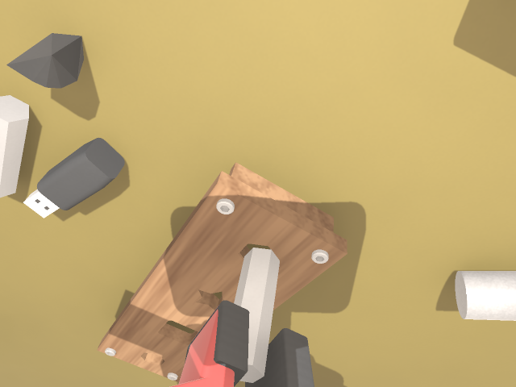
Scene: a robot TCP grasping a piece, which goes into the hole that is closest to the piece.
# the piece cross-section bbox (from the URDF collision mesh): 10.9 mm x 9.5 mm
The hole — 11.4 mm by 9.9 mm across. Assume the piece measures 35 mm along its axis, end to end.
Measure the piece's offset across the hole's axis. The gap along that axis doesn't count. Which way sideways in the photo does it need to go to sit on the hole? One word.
left
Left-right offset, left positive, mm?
-1.4 mm
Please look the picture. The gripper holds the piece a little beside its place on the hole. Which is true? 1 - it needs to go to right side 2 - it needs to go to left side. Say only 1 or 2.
2
